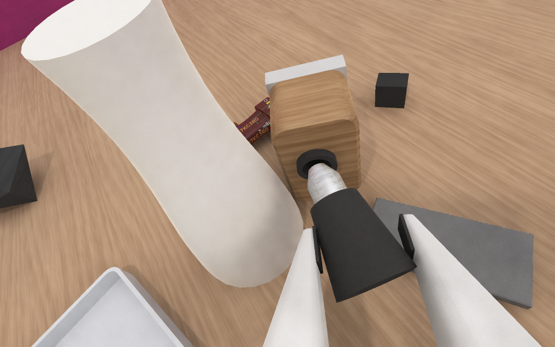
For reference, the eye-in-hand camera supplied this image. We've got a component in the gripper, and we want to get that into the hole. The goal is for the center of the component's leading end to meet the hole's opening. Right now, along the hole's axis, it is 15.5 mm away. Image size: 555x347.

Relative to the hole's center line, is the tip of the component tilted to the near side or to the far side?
Near side
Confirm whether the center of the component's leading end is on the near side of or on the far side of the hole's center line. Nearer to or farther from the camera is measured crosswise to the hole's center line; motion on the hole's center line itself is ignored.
Near side
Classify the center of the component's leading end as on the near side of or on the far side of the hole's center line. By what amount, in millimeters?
Near side, 21.0 mm
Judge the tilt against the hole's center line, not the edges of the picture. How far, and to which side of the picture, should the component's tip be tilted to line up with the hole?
17° to the right
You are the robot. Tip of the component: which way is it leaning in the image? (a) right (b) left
b
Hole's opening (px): (317, 168)
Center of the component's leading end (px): (316, 168)
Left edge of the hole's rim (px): (302, 170)
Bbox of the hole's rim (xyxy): [302, 159, 331, 177]
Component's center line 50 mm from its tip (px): (372, 276)
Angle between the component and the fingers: 22 degrees
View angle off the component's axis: 64 degrees
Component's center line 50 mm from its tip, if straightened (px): (333, 282)
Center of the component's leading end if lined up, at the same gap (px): (320, 193)
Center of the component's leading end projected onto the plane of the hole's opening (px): (312, 142)
